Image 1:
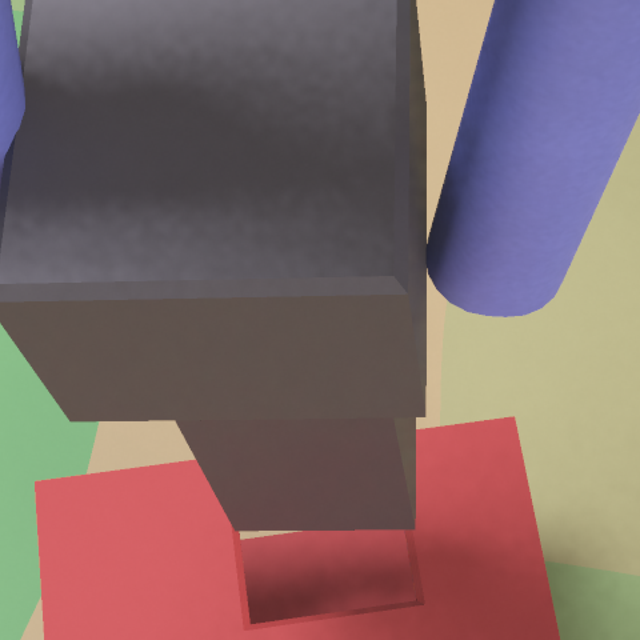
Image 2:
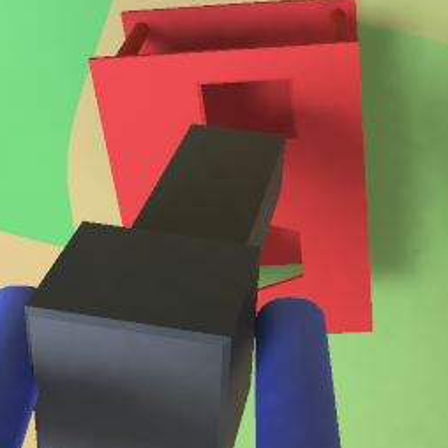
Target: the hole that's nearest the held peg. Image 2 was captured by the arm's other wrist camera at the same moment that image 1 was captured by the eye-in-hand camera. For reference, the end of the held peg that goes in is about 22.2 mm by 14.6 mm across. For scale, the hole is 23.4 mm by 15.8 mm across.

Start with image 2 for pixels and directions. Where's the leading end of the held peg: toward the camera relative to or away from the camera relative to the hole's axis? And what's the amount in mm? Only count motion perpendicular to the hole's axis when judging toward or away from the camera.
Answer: 1.3 mm toward
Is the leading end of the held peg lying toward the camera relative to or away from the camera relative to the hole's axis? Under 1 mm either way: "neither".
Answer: Toward
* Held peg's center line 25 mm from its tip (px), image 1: (303, 404)
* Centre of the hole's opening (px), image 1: (326, 556)
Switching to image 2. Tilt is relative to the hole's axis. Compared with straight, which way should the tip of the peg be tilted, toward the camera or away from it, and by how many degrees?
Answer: Away from the camera, 1.8°
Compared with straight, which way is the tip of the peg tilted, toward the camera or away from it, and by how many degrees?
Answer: Toward the camera, 1.8°
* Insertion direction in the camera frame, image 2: [0.03, -0.50, 0.86]
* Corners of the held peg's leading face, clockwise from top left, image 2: (197, 126), (281, 138), (277, 183), (196, 172)
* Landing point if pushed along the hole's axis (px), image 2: (248, 106)
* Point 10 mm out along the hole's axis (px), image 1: (325, 534)
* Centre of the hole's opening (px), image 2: (247, 110)
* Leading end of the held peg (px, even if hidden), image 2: (238, 155)
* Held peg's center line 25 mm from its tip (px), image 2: (215, 206)
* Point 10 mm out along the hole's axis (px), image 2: (244, 125)
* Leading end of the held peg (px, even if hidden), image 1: (327, 476)
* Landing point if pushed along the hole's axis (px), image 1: (328, 547)
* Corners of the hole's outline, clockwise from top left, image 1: (237, 514), (399, 491), (416, 598), (250, 622)
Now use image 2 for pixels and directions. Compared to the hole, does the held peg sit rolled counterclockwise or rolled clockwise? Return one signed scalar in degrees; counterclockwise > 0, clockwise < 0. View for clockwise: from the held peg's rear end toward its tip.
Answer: -9.6
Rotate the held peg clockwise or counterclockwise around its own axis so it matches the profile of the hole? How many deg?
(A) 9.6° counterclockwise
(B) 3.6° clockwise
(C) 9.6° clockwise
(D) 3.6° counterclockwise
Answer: A
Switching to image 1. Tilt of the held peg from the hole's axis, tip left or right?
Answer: Right
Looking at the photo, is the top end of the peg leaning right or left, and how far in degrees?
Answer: Left, 5.8°
